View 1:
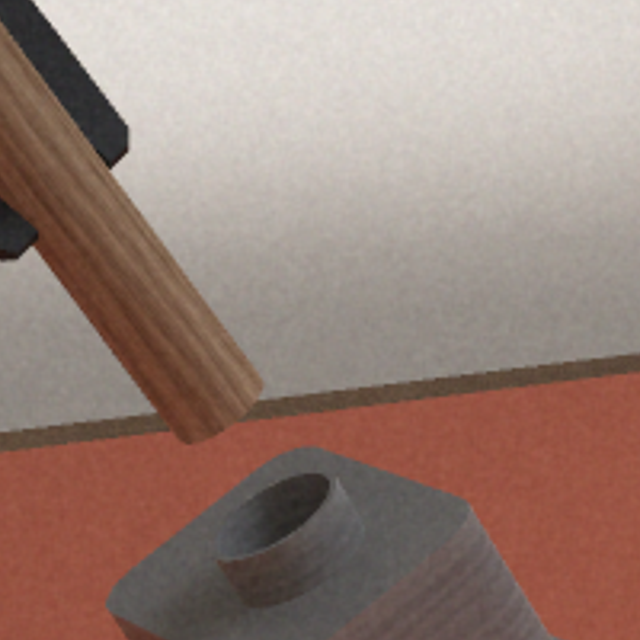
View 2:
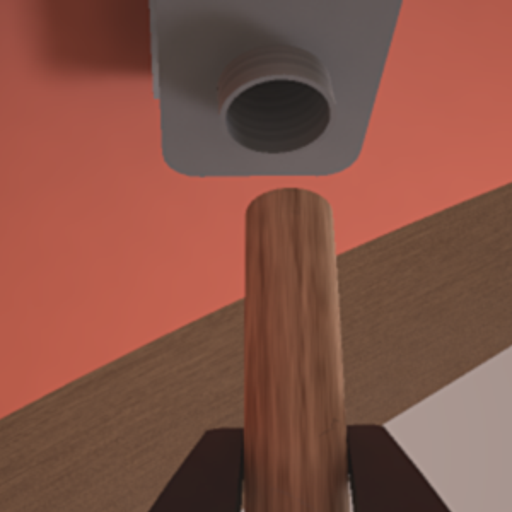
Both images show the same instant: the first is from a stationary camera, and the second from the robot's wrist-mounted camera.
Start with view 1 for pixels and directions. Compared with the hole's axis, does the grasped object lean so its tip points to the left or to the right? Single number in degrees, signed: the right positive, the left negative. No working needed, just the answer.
4
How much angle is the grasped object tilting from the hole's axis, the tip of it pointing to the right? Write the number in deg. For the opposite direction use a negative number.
4
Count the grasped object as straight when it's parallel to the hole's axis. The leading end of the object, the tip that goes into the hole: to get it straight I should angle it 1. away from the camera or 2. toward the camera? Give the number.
2
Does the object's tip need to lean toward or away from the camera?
It needs to lean toward the camera.
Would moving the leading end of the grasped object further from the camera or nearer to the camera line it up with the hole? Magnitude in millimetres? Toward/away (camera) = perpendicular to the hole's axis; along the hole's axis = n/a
Further, 5 mm
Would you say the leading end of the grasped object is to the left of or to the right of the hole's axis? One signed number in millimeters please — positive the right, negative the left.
2
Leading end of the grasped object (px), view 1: (219, 408)
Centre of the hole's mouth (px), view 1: (272, 514)
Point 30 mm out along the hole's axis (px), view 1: (184, 376)
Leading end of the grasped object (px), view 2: (289, 215)
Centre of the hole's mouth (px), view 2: (278, 118)
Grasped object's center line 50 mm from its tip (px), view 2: (295, 448)
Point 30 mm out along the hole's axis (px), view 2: (292, 225)
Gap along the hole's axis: 23 mm
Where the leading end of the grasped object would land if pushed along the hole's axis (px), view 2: (278, 134)
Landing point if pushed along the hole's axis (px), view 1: (288, 517)
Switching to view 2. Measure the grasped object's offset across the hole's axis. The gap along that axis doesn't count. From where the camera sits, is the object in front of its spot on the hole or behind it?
behind
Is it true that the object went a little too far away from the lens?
Yes
